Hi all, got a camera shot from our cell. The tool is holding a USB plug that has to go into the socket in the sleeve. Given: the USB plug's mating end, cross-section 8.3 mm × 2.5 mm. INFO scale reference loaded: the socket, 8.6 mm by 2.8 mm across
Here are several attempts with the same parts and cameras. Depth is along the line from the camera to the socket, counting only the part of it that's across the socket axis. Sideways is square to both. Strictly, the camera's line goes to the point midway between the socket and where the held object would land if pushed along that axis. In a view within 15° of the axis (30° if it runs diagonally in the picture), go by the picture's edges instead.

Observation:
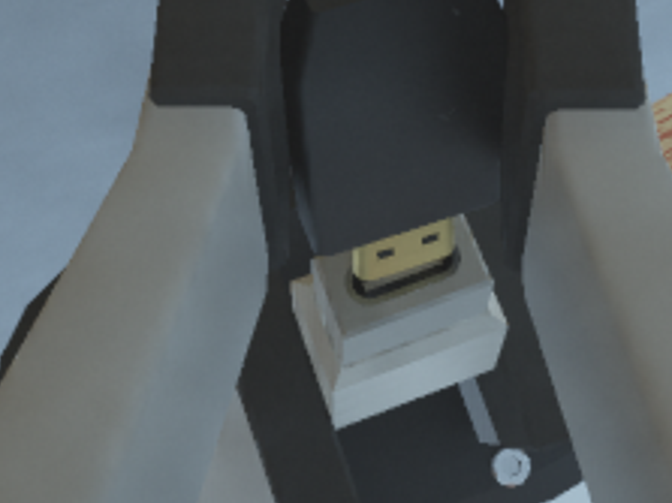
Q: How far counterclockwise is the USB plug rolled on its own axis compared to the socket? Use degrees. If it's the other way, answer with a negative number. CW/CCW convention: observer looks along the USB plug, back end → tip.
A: -2
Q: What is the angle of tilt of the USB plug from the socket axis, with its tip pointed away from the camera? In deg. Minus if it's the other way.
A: -14
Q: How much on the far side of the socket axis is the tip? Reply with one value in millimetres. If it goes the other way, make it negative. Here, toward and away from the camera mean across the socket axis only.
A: 0.0
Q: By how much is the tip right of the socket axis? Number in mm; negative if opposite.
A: 0.0
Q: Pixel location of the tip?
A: (403, 257)
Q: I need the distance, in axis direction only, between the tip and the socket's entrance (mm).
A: 3.1 mm

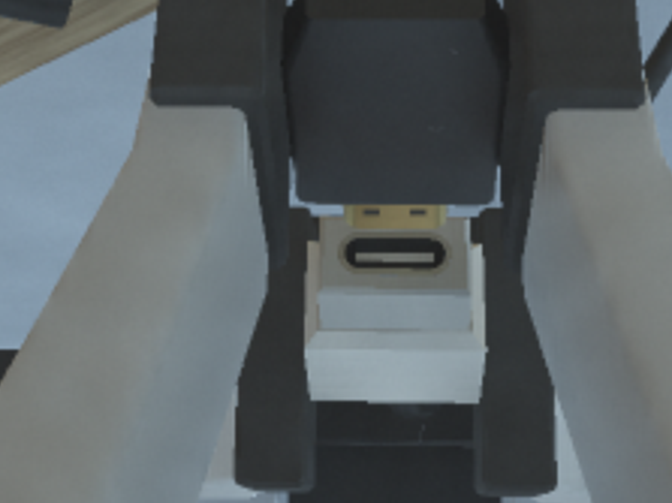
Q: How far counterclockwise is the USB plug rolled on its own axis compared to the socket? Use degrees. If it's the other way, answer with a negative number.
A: 0
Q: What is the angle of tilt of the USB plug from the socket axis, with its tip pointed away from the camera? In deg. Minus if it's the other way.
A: 0
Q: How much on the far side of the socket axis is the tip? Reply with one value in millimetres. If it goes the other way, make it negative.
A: 0.0
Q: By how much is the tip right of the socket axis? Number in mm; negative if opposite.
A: 0.0
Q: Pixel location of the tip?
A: (394, 215)
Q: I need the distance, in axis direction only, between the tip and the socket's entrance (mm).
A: 7.5 mm

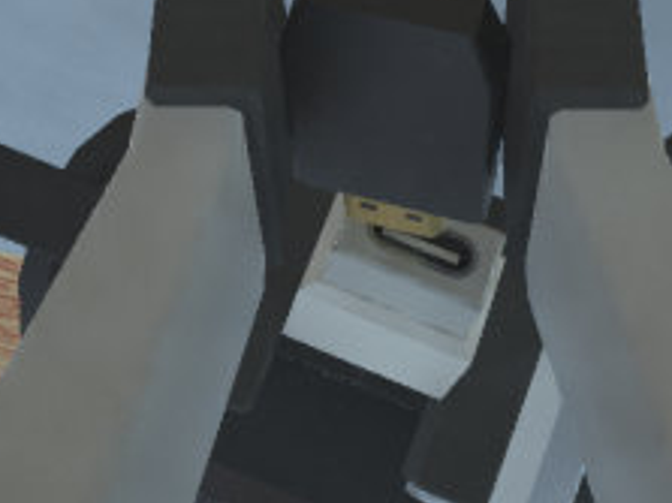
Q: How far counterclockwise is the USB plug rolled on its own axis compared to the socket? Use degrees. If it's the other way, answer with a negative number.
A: +5
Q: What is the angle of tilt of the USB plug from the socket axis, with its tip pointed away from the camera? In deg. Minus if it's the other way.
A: -1
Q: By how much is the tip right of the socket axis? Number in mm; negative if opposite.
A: -2.9
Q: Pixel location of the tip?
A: (394, 215)
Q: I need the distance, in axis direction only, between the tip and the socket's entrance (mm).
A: 2.8 mm
